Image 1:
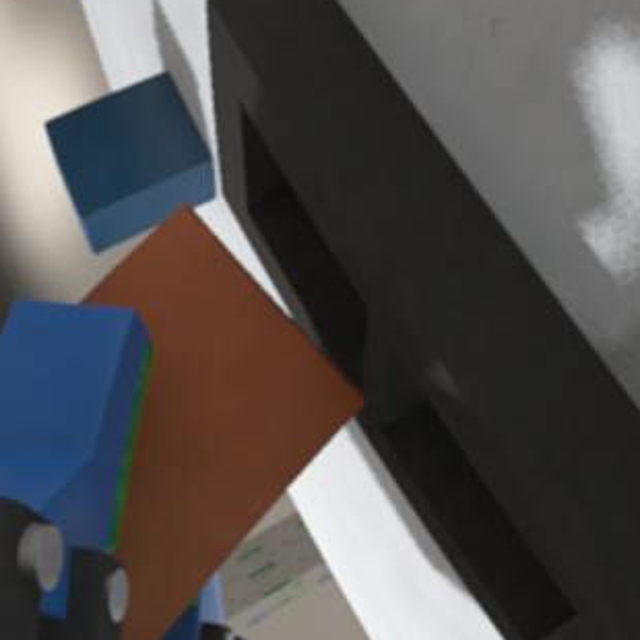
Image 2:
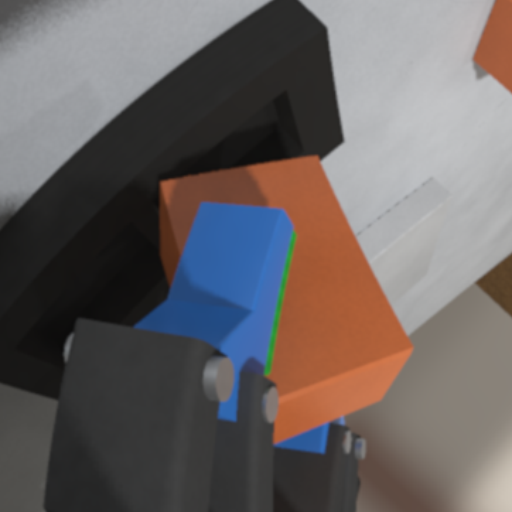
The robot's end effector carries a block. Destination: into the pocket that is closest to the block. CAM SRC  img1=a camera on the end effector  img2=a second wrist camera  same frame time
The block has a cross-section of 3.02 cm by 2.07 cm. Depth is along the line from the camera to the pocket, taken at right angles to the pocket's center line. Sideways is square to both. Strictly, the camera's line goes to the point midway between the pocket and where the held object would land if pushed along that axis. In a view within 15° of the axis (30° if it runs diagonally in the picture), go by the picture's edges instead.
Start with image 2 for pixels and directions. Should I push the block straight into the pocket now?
No. Swing the block's tail end 16.6 degrees up in the image and 7.5 degrees away from the camera, pivoting on its leading end. Twist it 25.6 degrees counterclockwise, as seen from its tail end. Move the block 3.3 mm up in the image and 3.4 mm away from the camera. Then push it straight in.

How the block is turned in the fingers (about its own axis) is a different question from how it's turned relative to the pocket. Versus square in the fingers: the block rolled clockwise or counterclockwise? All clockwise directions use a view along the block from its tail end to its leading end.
clockwise
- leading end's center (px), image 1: (261,313)
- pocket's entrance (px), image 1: (298,253)
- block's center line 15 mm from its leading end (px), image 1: (175,402)
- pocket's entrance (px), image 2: (233,173)
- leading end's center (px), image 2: (234,202)
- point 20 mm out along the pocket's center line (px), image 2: (292,242)
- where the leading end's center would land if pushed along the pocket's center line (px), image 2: (215,178)
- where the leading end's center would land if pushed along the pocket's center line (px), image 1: (311,288)

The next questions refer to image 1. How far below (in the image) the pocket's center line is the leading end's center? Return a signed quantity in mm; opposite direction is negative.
+4.7

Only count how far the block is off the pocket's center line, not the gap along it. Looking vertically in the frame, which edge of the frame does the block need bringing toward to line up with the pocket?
The top edge
